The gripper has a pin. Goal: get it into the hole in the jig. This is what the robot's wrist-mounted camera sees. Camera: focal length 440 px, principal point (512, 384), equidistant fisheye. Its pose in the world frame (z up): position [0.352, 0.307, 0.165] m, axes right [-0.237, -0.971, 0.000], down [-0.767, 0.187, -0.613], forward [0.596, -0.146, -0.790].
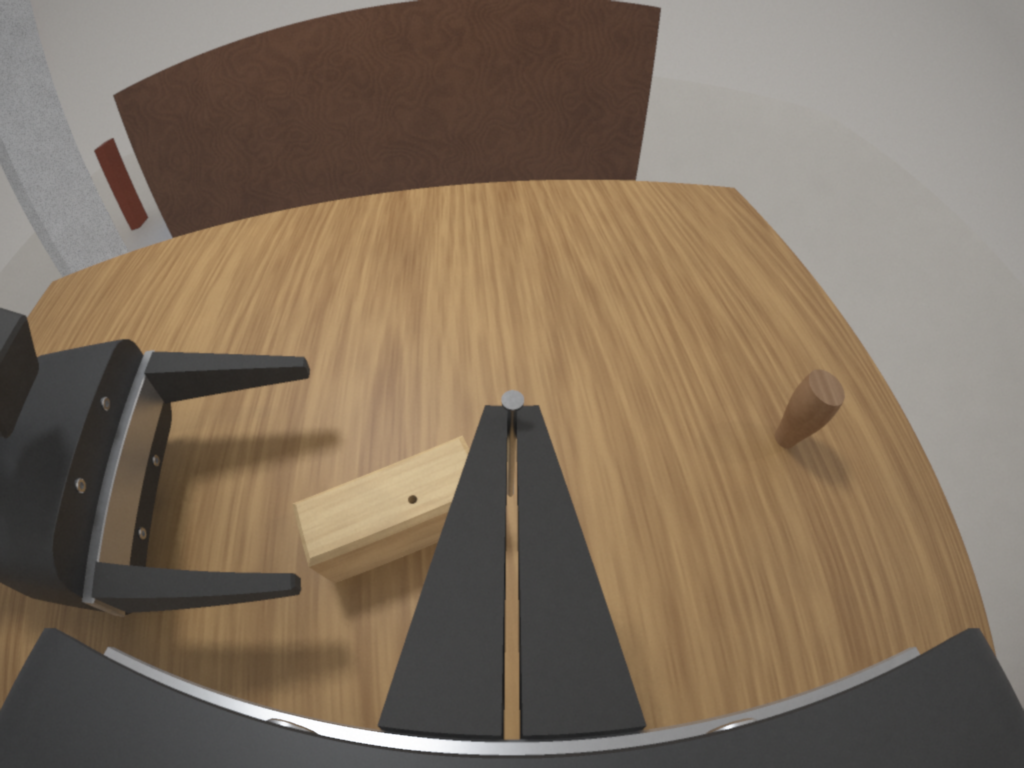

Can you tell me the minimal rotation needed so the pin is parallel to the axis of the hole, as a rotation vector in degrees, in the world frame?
[0, 3, 0]
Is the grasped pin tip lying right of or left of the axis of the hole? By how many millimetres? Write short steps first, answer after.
Lower end at (510, 496), hole at (412, 499)
Gap along the axis ≈ 0.2 mm
Pushed straight in, it lands at (510, 496)
Its miss has a component of 95.5 px right
Scale that way ≈ 3.17 px/mm
Offset = 95.5 / 3.17 = 30.1 mm
So: 30.1 mm right
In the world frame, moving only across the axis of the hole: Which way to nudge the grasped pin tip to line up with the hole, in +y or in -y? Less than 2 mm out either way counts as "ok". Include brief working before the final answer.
Move right ≈ -30.2 mm, along [0.05, -1.00, 0.00]
Move away from the camera ≈ 7.3 mm, along [1.00, 0.05, 0.00]
y: -30.2 × -1.0 + 7.3 × 0.05 = 30.6 mm
So: +y
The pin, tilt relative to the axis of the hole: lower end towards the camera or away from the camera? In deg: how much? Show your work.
Lower end at (510, 496)
50 mm back along its center line: (512, 416)
If it were straight, that would be at (509, 405)
The difference has a component of 10.8 px towards the camera
At about 3.9 px/mm, that's 10.8 / 3.9 = 2.8 mm
Its upper end leans asin(2.8 / 50) = 3° that way, so its lower end points away from the camera
So: 3° away
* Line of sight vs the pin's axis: 20°
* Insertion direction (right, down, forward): [0.00, 0.61, 0.79]
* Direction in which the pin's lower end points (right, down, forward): [-0.01, 0.57, 0.82]
